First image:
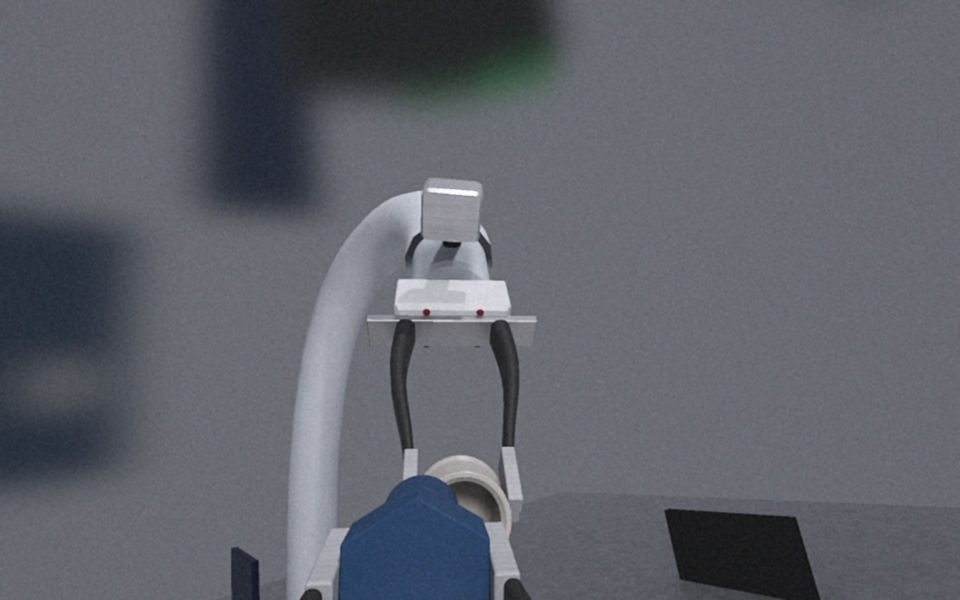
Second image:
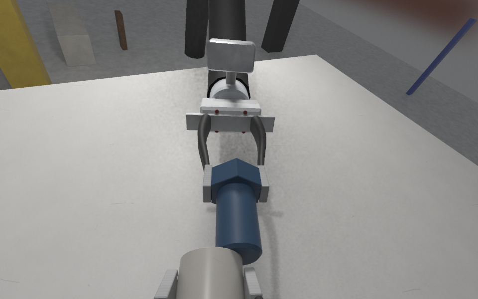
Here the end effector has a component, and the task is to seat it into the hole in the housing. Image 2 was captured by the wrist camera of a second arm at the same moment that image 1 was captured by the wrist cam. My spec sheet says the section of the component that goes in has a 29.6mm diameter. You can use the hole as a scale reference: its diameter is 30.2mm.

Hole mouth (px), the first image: [464, 522]
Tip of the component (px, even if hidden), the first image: [421, 513]
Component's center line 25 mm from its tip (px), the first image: [419, 534]
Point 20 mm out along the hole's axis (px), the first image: [468, 539]
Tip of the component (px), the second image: [238, 257]
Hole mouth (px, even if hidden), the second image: [211, 260]
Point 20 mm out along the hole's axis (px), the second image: [212, 231]
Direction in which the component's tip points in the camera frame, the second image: [0.05, 0.66, -0.75]
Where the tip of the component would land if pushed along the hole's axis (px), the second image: [239, 257]
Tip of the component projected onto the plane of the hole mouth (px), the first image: [421, 513]

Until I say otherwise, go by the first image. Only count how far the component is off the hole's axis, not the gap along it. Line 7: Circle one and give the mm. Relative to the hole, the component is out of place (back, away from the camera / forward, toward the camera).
Forward, toward the camera, 5.5 mm

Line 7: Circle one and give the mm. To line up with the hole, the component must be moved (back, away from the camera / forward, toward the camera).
Back, away from the camera, 5.5 mm

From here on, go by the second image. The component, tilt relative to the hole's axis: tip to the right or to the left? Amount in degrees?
0°
